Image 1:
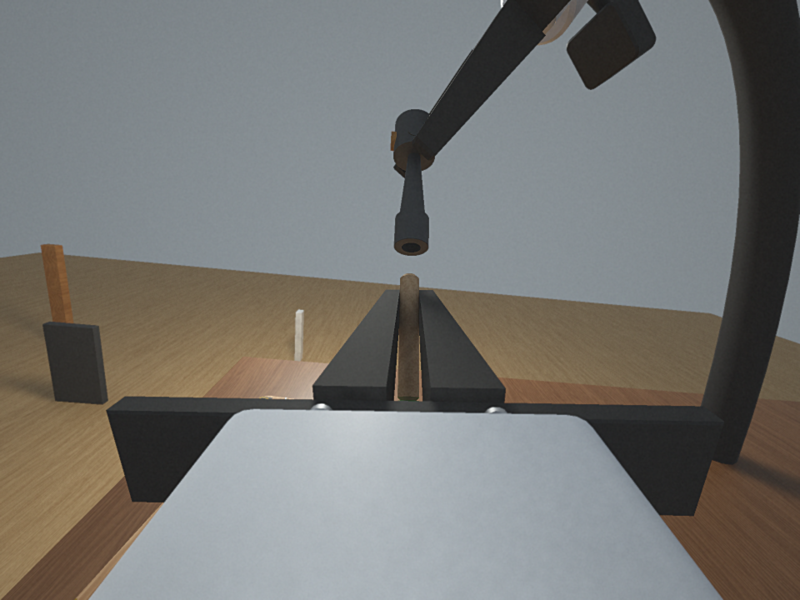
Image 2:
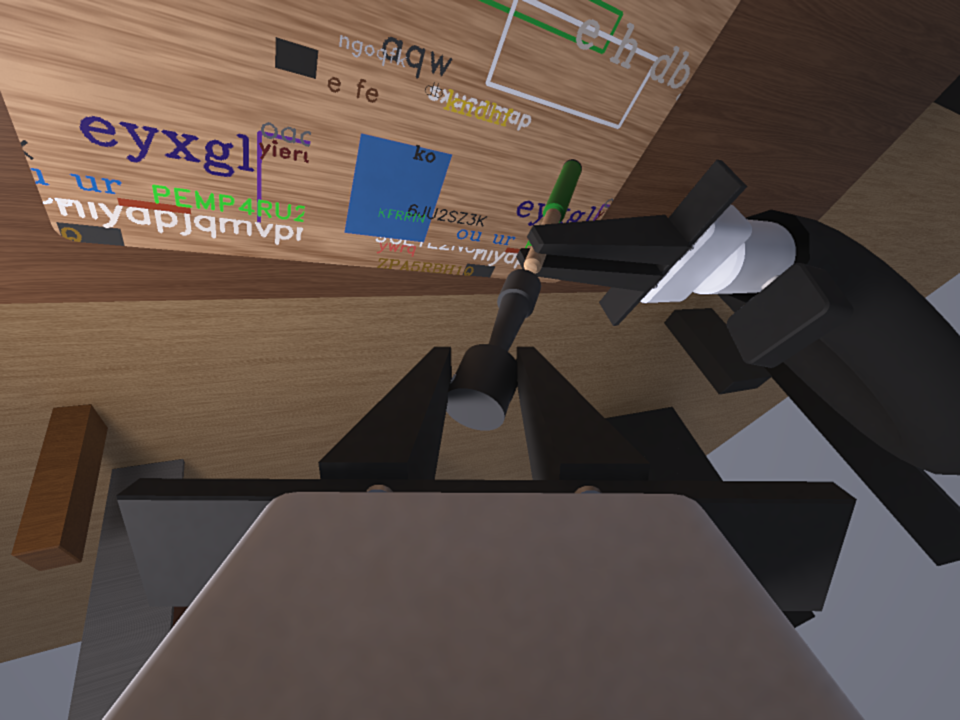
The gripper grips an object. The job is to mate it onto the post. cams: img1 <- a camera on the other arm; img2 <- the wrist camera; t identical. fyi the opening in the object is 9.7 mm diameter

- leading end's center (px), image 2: (523, 284)
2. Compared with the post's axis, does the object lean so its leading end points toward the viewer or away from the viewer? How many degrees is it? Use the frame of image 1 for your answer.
0 deg
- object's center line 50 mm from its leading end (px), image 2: (496, 351)
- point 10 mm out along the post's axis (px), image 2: (527, 278)
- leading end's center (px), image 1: (411, 247)
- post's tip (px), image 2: (531, 267)
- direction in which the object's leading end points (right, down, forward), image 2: [0.29, -0.68, 0.67]
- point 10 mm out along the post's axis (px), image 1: (409, 257)
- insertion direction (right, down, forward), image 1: [-0.02, 0.93, -0.38]
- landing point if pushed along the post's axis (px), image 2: (531, 266)
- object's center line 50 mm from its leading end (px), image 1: (413, 169)
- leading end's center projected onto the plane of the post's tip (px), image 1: (410, 276)
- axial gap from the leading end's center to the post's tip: 16.1 mm
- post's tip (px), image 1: (409, 275)
